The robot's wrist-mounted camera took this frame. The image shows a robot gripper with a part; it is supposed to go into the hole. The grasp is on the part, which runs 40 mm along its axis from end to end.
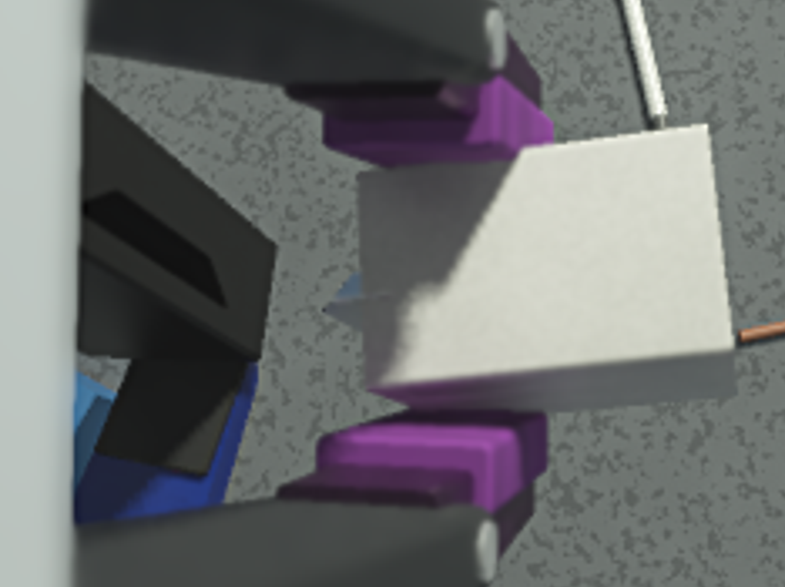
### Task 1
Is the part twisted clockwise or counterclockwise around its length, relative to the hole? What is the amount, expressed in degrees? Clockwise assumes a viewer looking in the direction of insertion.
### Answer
counterclockwise, 5°
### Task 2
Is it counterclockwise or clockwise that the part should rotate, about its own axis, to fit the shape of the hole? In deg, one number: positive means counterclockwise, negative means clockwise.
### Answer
-5
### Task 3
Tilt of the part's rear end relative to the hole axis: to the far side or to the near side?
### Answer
far side
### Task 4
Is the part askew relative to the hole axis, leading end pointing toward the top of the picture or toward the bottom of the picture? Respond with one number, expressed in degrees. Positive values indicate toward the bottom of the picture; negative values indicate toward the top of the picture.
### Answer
7
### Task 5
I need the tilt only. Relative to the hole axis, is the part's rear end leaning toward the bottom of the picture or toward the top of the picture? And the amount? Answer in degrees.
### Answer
up, 7°
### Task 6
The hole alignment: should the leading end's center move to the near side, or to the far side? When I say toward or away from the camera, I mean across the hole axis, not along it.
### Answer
near side
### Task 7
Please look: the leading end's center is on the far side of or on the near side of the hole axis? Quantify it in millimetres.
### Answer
far side, 5.9 mm
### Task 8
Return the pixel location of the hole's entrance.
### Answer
[163, 245]
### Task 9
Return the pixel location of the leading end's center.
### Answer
[351, 316]
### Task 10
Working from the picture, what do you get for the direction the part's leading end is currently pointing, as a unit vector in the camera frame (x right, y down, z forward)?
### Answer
[-0.98, 0.11, 0.18]
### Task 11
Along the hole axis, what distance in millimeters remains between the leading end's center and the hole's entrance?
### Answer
19.4 mm
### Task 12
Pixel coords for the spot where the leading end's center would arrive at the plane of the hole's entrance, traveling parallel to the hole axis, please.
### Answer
[189, 313]
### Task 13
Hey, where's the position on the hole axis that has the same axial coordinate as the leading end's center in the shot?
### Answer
[332, 246]
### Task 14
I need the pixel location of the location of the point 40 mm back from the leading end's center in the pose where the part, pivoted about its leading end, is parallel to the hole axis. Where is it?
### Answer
[722, 324]
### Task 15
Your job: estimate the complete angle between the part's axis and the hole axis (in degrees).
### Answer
7°
